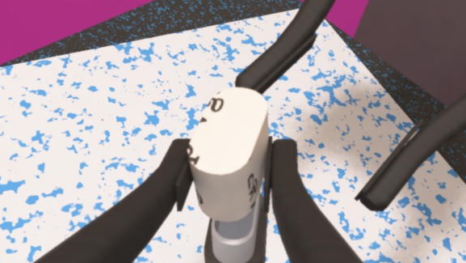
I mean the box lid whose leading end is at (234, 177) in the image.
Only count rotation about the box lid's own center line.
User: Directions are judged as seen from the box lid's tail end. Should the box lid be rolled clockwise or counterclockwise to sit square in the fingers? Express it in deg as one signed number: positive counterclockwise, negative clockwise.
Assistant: 14
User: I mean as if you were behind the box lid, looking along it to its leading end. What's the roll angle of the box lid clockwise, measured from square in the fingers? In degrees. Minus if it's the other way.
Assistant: 14
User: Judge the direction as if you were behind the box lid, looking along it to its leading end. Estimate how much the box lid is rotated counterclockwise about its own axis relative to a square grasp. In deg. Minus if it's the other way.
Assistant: -14
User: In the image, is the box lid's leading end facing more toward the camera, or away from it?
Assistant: Away
